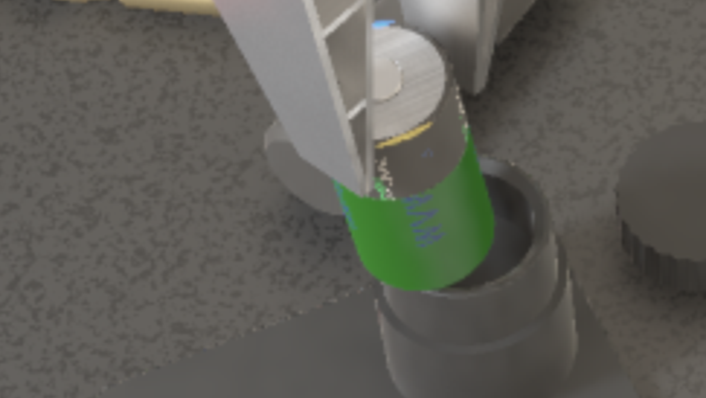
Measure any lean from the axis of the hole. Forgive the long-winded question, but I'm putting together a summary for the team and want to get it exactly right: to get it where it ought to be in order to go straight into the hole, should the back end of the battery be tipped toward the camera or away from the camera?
Away
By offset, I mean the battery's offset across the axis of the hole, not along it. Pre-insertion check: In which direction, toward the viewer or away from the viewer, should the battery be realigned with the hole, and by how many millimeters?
Away from the viewer, 6 mm
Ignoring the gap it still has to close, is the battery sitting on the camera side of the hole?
Yes
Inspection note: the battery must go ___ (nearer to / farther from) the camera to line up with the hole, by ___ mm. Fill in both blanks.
Farther from, 6 mm
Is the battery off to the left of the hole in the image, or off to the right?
It's off to the left.
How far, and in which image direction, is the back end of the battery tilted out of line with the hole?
4.2° to the left
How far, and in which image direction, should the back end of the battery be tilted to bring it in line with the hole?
4.2° to the right
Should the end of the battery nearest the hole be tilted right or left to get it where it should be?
left
